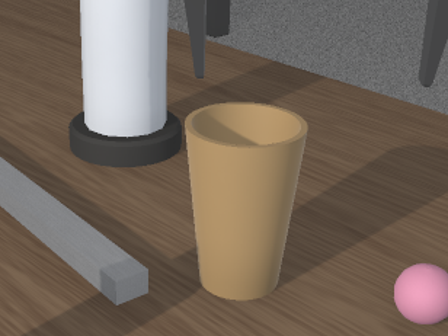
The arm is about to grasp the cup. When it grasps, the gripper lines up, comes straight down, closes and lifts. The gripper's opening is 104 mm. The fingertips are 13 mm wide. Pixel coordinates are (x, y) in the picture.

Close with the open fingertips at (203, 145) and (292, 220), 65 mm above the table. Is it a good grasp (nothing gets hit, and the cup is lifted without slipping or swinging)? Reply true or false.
true
